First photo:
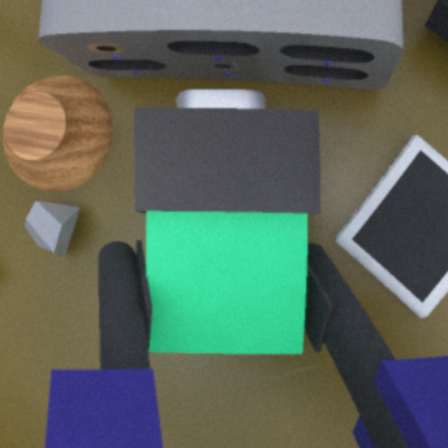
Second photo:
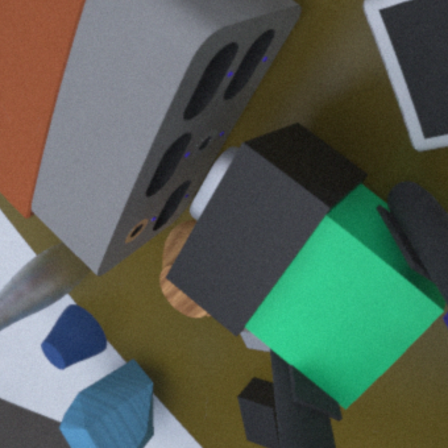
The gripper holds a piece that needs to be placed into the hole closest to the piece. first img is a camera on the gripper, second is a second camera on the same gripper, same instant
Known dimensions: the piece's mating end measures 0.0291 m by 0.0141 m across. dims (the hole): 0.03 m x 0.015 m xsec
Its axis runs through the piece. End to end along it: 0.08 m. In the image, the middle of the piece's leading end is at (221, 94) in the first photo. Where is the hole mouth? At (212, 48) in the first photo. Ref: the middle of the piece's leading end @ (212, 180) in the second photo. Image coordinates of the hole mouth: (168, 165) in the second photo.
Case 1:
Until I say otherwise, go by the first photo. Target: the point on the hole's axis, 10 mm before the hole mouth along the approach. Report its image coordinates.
(211, 77)
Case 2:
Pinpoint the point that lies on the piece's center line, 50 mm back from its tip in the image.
(222, 247)
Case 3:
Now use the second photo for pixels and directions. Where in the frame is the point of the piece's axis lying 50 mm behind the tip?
(332, 274)
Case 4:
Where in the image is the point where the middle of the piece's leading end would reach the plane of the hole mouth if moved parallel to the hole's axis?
(181, 153)
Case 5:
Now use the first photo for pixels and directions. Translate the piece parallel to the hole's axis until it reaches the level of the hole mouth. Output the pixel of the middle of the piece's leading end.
(223, 54)
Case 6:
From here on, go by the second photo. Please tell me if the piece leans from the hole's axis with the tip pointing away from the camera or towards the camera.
away
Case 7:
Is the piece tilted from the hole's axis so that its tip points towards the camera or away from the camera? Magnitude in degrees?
away, 3°
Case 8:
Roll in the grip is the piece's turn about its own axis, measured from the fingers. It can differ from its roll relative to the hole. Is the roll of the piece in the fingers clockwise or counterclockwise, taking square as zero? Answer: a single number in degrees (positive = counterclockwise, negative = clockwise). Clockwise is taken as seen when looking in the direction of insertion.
9
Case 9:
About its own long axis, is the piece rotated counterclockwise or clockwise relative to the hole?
clockwise
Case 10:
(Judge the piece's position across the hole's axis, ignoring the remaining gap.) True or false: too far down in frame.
False
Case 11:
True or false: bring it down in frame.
True
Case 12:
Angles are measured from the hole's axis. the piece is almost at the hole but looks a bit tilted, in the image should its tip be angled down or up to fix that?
its tip should be angled up.
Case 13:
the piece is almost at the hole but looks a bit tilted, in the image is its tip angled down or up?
its tip is angled down.
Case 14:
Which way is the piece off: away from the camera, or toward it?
away
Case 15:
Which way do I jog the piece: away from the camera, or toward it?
toward
